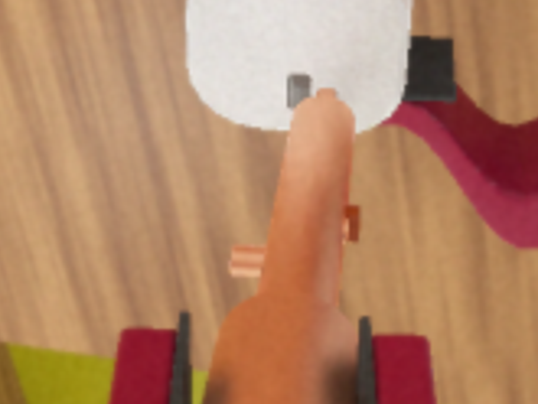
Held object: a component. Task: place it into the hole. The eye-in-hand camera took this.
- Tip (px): [326, 105]
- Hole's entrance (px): [299, 92]
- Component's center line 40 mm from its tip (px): [294, 315]
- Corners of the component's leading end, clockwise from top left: [317, 86], [337, 87], [335, 124], [315, 122]
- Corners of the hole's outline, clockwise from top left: [287, 71], [312, 74], [311, 112], [286, 109]
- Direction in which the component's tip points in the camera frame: [0.11, -0.35, 0.93]
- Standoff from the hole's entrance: 2 mm
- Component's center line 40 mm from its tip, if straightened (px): [282, 364]
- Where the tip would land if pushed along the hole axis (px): [327, 97]
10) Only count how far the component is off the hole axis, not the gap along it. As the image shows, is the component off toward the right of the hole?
Yes
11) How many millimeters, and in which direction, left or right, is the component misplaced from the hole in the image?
4 mm, right
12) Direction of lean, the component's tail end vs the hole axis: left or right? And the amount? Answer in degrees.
0°
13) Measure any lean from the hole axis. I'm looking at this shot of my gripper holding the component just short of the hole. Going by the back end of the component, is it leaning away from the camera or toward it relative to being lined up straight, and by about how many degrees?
Toward the camera, 9°
